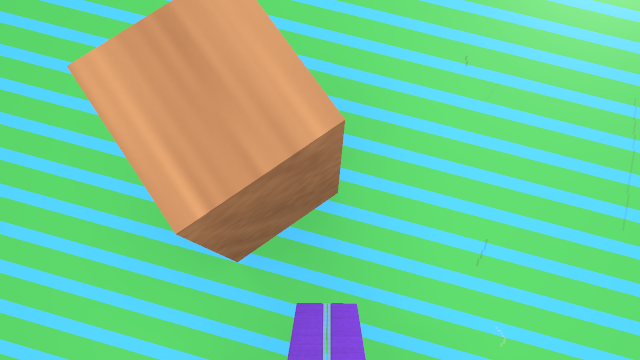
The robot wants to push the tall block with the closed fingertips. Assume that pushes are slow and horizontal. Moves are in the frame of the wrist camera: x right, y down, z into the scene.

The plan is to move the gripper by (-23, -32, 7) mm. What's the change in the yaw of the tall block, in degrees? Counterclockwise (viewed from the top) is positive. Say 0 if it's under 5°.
-30

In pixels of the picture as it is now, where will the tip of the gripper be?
(237, 187)

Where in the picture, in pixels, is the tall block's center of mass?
(234, 144)

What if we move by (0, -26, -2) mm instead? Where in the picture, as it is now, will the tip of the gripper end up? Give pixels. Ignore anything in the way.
(326, 211)
